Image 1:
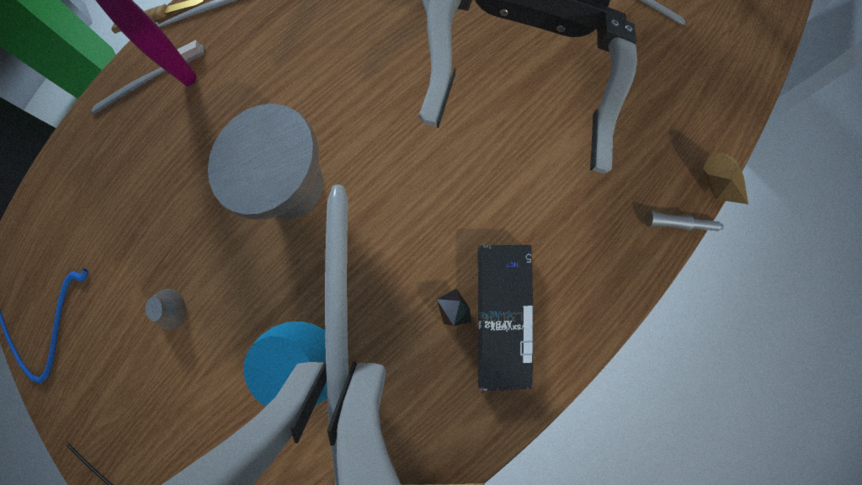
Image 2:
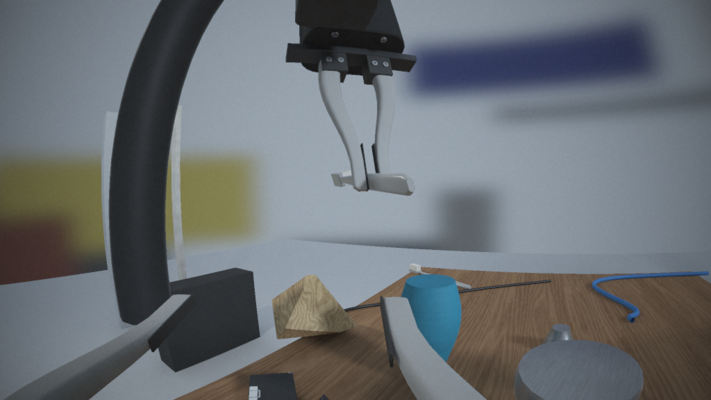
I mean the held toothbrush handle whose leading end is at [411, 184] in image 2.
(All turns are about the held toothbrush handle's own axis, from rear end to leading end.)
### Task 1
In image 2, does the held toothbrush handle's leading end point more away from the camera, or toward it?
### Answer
Toward
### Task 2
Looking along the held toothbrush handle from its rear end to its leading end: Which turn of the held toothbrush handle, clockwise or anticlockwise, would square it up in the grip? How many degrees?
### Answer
17 degrees anticlockwise
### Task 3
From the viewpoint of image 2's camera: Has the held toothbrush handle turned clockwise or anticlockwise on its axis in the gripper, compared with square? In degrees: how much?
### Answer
17 degrees anticlockwise
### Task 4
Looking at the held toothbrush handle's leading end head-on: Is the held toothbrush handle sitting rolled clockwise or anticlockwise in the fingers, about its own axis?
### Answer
Anticlockwise
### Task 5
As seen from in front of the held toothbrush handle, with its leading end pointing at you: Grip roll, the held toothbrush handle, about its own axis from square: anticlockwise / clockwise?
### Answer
Anticlockwise
